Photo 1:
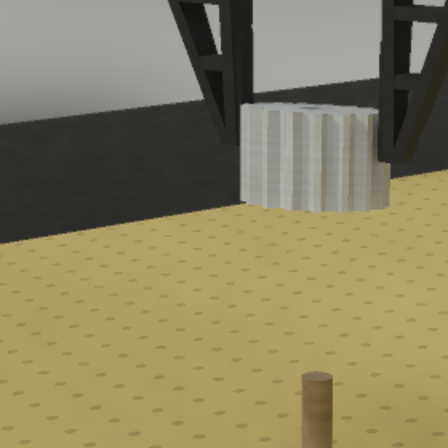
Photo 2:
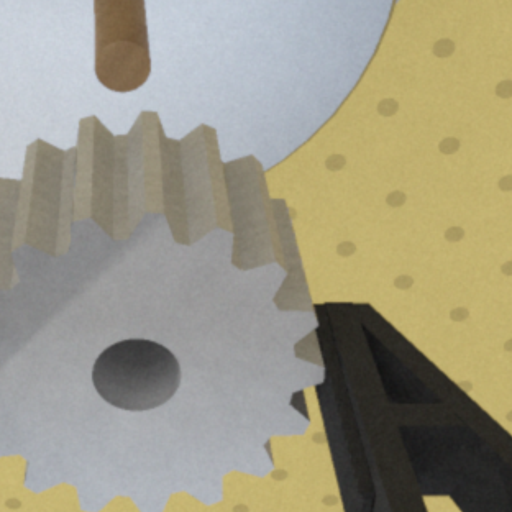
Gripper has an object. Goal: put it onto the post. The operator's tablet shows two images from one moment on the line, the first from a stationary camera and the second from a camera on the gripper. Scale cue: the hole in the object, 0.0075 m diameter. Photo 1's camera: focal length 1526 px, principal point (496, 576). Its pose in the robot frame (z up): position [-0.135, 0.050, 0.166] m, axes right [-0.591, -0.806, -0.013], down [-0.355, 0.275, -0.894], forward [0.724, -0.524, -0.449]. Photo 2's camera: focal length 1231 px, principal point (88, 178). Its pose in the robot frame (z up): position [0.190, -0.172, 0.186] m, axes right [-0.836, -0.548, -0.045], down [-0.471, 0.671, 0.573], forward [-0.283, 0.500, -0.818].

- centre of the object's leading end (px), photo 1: (315, 202)
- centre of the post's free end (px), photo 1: (317, 376)
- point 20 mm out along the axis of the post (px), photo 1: (317, 287)
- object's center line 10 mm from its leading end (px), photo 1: (316, 153)
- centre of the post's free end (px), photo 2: (122, 67)
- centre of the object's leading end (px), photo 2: (133, 256)
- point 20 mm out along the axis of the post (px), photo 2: (127, 147)
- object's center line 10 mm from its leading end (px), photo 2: (135, 314)
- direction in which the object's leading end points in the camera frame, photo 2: [0.02, -0.46, 0.89]
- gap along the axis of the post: 38.4 mm
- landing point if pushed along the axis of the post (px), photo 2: (124, 80)
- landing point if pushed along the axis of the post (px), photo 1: (314, 378)

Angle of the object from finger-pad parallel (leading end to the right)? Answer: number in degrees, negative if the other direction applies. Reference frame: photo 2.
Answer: 1

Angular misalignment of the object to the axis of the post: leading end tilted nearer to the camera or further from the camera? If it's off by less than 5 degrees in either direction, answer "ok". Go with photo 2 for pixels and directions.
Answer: ok

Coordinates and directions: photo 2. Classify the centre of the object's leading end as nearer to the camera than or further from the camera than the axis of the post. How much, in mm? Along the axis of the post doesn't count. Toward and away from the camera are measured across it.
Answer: further, 1.8 mm

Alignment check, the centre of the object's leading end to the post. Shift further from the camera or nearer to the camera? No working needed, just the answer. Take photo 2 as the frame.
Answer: nearer

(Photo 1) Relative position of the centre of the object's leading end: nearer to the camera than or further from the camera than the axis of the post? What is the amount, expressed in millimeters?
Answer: nearer, 1.7 mm

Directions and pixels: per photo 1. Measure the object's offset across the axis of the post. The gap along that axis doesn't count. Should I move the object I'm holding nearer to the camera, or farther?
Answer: I should move it farther.
